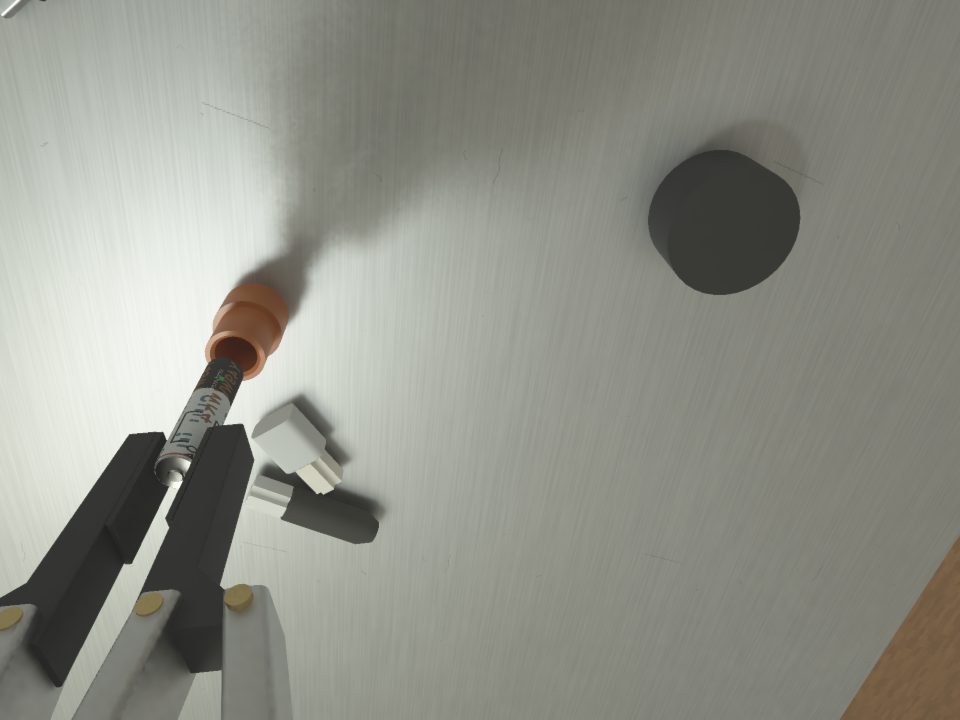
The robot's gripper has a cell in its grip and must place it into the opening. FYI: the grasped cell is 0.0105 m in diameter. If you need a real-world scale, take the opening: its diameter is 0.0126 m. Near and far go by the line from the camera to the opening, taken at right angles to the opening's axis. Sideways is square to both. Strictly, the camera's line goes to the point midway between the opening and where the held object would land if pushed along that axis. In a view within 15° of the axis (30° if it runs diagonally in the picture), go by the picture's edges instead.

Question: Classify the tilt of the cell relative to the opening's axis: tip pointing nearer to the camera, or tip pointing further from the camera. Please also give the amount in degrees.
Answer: 0.1° nearer
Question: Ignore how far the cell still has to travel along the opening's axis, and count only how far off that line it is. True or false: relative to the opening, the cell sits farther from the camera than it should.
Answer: False
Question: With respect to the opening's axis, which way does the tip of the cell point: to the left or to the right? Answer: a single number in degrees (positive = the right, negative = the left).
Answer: -0.2
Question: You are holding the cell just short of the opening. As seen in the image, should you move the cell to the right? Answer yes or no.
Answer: Yes
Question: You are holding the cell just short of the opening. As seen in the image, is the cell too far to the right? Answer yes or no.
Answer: No
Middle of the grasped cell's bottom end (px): [225, 372]
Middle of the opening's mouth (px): [235, 356]
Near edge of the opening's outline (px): [242, 340]
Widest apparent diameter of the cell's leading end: 37 px
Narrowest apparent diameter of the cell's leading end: 29 px
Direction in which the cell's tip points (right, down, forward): [-0.07, -0.51, 0.85]
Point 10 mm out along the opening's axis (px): [226, 374]
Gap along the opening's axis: 10.5 mm
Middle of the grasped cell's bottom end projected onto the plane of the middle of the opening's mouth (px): [234, 354]
